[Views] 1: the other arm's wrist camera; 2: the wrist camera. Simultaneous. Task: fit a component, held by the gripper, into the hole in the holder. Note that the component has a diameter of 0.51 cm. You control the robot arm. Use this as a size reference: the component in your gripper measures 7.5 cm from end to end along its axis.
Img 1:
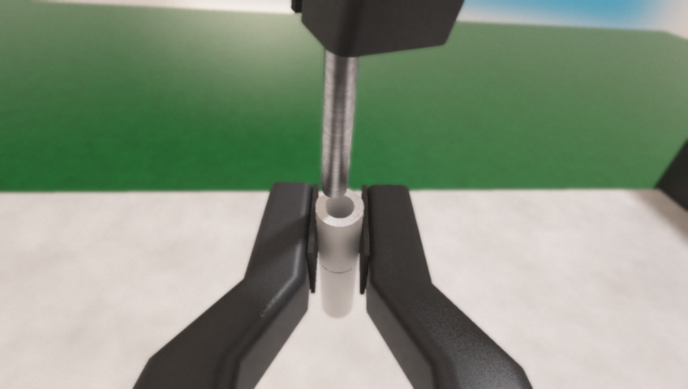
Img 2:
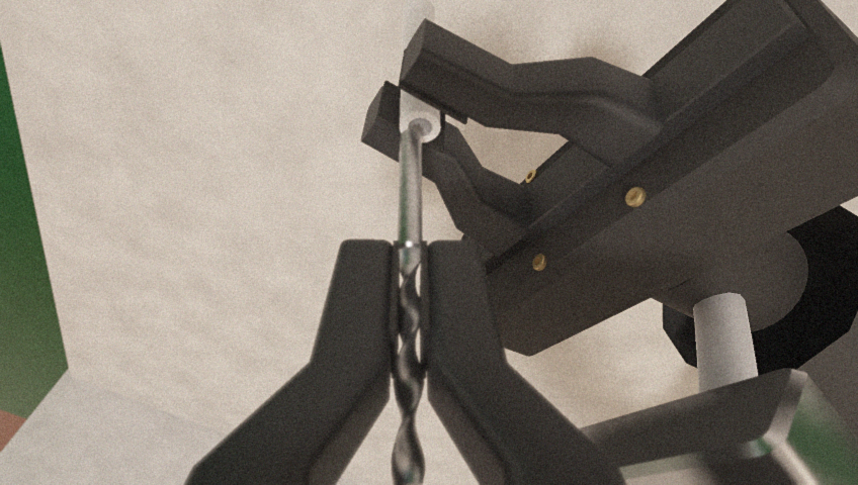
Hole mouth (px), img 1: [339, 206]
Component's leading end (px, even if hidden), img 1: [334, 189]
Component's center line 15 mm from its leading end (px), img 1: [337, 132]
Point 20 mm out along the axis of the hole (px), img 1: [341, 132]
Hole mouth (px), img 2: [420, 127]
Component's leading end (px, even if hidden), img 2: [410, 136]
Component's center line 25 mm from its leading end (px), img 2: [410, 218]
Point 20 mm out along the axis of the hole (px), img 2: [420, 191]
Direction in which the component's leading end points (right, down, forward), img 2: [-0.01, -0.80, 0.60]
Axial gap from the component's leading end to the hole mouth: 0.29 cm
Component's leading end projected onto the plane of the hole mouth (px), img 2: [410, 127]
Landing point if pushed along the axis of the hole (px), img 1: [334, 198]

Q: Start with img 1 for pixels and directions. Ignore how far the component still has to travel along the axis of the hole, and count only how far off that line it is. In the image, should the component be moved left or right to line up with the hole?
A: Right

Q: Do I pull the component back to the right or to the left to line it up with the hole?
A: right

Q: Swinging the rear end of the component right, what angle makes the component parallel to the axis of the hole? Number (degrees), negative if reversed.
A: -1.9

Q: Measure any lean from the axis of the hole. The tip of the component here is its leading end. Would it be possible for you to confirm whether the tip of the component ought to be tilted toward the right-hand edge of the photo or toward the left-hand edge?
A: It ought to be tilted toward the right-hand edge.

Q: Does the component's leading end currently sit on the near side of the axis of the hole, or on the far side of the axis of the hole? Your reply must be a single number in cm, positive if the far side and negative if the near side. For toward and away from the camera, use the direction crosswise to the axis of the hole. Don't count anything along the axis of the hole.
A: 0.19

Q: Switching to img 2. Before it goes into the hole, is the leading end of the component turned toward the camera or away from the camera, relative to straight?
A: away

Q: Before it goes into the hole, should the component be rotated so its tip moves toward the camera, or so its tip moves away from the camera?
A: It should be rotated so its tip moves toward the camera.
